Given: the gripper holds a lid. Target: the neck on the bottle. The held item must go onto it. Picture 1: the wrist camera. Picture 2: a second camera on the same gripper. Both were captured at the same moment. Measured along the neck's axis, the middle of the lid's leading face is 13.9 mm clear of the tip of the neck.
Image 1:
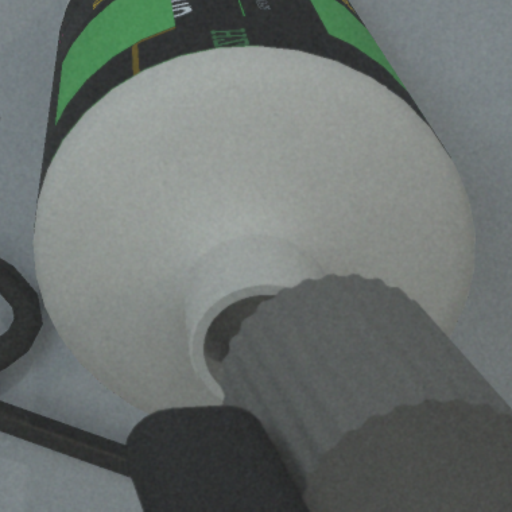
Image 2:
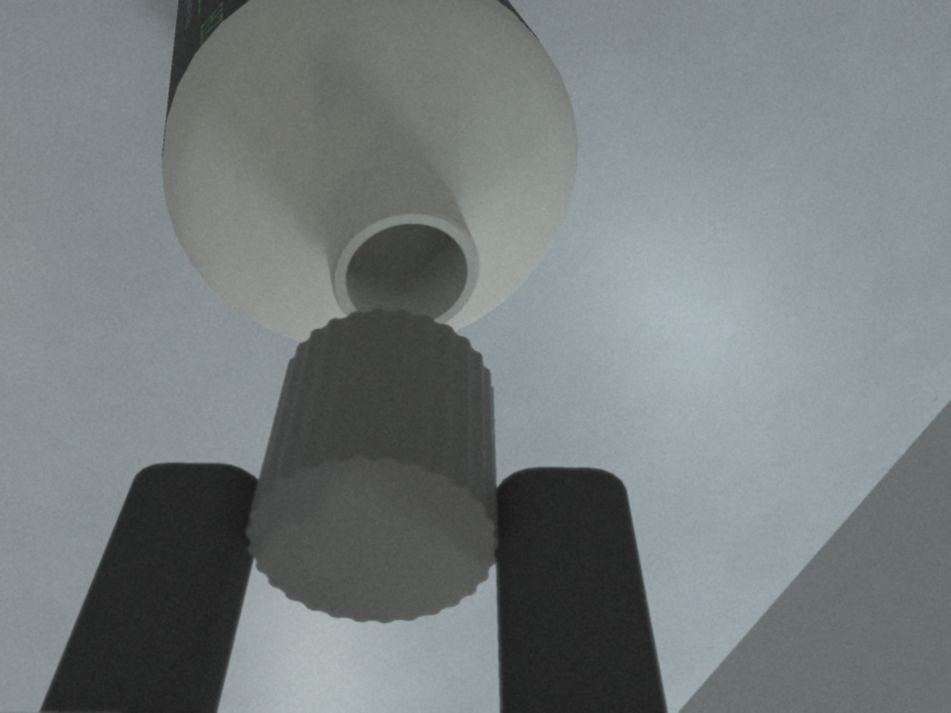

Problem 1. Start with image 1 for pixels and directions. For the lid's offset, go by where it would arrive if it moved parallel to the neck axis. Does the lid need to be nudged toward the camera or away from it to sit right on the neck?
Away from it

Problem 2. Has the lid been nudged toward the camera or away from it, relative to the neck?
Toward it

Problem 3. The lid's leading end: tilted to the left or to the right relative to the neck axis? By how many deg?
left, 12°

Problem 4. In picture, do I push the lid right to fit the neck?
No
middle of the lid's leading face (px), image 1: [329, 372]
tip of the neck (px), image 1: [268, 350]
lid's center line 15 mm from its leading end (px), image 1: [389, 460]
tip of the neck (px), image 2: [407, 277]
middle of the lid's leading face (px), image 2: [389, 393]
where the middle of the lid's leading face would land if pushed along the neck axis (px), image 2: [373, 323]
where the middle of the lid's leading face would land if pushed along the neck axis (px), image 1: [310, 306]

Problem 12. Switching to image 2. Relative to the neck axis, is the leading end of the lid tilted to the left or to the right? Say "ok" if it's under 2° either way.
right

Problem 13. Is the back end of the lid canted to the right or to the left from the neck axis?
left
